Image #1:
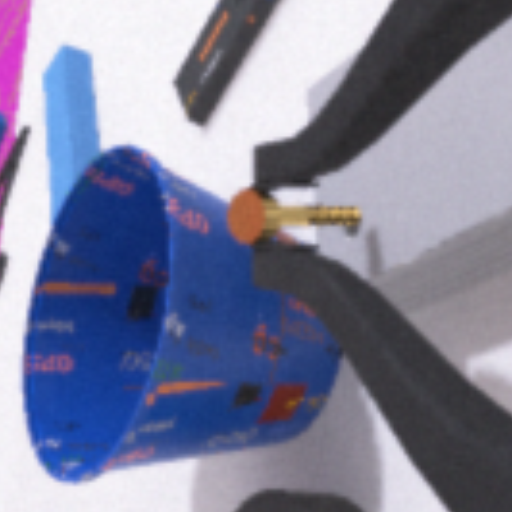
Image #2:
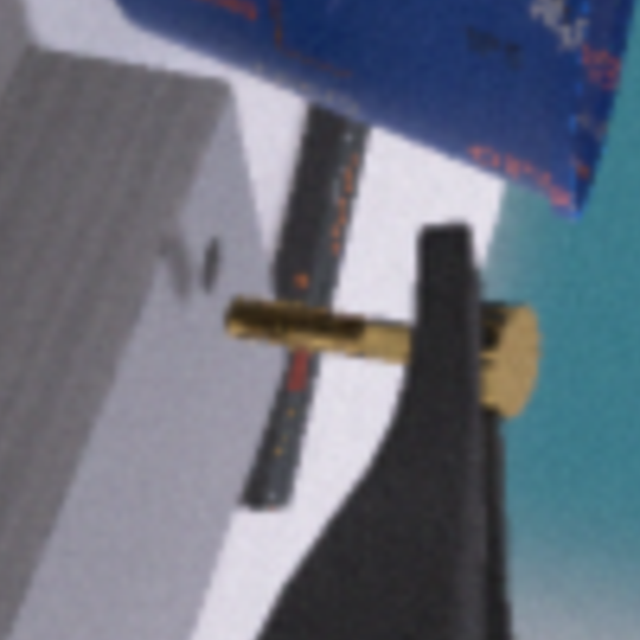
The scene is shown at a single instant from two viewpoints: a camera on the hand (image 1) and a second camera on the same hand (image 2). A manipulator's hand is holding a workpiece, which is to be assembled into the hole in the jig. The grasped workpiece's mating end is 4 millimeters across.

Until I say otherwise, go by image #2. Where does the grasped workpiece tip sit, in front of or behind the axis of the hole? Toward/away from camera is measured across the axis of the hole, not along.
In front
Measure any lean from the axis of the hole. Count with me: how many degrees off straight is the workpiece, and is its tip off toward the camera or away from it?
17 degrees, away from the camera.
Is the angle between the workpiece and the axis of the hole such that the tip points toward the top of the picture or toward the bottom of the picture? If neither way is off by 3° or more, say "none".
none
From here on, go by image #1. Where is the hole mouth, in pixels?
(351, 224)
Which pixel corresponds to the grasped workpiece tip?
(353, 215)
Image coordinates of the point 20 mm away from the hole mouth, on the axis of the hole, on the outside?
(267, 203)
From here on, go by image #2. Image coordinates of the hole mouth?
(212, 263)
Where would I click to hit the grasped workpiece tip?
(234, 316)
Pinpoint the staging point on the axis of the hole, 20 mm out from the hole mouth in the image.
(419, 302)
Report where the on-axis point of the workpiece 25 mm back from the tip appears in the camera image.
(484, 356)
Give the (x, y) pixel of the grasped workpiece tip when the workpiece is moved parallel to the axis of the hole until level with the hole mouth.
(190, 307)
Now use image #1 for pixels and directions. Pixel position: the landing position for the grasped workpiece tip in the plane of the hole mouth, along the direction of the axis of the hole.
(371, 220)
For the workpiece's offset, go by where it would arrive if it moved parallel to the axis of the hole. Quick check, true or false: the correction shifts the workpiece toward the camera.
False
